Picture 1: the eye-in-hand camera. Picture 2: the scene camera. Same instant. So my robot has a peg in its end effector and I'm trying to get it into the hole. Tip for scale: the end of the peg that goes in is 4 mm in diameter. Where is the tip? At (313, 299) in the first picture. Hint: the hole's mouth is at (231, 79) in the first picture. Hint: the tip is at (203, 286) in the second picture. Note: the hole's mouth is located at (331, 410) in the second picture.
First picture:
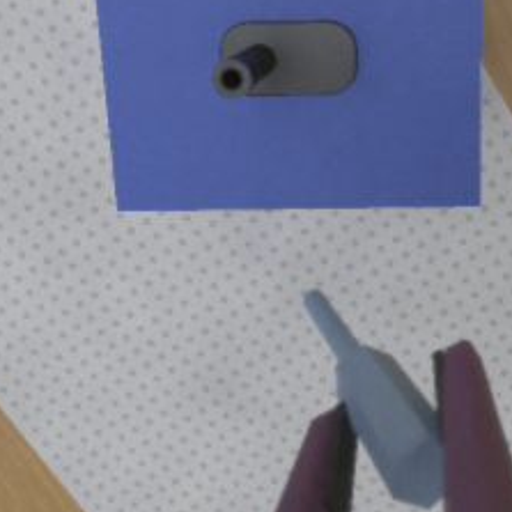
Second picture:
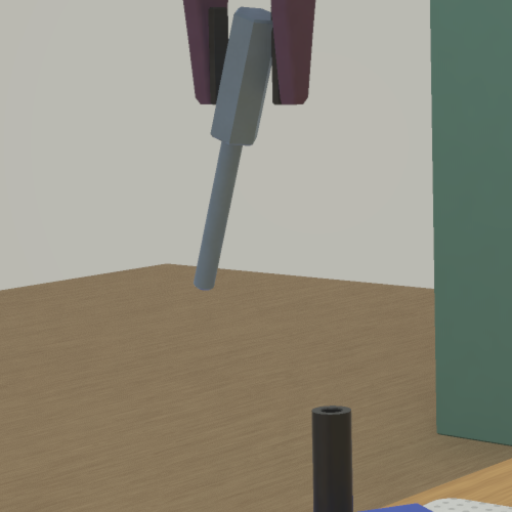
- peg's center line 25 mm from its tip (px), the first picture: (352, 357)
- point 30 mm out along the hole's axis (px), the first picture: (190, 106)
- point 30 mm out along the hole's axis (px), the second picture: (328, 269)
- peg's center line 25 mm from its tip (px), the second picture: (227, 166)
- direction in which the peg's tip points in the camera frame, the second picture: [-0.20, 0.92, 0.33]
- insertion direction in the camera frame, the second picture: [0.02, 1.00, 0.06]
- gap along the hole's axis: 31 mm
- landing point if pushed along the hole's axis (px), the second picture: (207, 449)
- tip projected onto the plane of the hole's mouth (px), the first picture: (330, 235)

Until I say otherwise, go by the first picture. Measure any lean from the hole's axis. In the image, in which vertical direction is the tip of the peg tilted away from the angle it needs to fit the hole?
Down

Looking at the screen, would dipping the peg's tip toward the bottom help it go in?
No

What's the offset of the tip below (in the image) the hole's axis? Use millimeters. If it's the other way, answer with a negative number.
35

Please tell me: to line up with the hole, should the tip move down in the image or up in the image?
up

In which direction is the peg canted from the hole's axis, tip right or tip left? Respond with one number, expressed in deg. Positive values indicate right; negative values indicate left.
-20

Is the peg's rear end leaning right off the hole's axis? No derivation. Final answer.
yes

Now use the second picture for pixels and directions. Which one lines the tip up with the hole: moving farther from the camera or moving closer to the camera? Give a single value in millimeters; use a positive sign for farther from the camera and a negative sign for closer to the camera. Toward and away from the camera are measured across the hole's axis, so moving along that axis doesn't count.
32

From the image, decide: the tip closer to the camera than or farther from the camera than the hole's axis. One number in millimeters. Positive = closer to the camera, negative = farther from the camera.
32

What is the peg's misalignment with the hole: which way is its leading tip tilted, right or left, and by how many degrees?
Left, 12 degrees

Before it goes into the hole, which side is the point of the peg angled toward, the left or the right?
It's angled toward the left.
